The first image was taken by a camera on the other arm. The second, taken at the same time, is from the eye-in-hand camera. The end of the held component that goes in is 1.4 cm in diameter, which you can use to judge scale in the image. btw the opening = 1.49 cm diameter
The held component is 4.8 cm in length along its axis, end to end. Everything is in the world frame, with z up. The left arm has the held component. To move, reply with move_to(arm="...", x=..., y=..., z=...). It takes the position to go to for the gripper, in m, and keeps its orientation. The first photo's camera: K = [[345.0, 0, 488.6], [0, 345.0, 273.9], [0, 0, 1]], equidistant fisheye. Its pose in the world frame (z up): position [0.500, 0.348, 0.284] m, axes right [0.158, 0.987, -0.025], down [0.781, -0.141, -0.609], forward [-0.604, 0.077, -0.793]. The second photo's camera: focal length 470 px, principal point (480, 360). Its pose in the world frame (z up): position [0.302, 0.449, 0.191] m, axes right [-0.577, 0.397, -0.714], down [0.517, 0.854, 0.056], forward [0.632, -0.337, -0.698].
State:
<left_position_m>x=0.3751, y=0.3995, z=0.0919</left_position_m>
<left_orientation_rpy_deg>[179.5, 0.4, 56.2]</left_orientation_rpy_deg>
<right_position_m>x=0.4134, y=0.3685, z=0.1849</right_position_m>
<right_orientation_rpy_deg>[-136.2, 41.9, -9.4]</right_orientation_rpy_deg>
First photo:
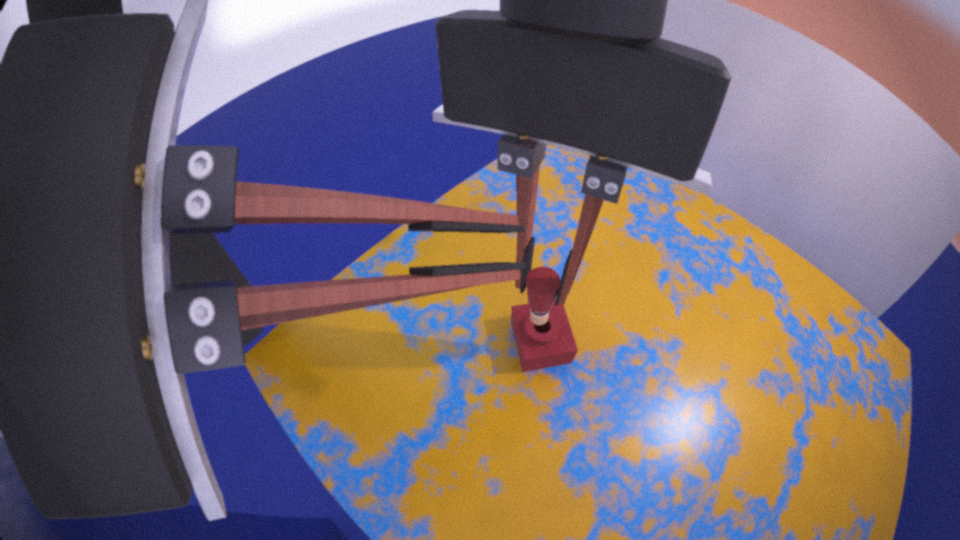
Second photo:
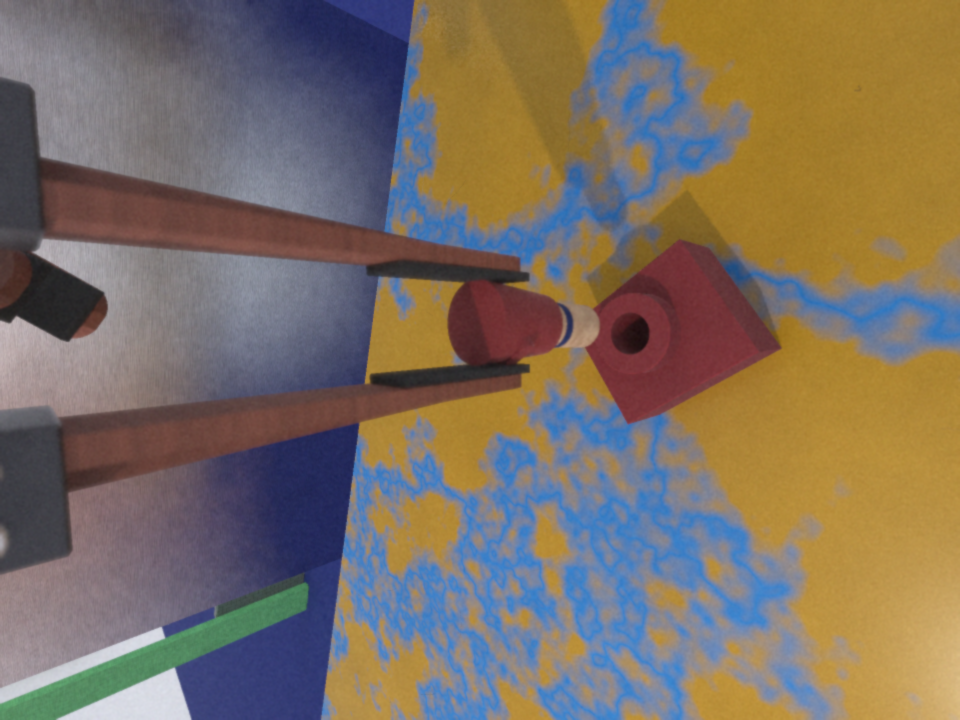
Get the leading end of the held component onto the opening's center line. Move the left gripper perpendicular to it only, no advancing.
move_to(arm="left", x=0.3717, y=0.4051, z=0.0919)

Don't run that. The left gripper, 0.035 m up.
move_to(arm="left", x=0.3751, y=0.3995, z=0.1269)
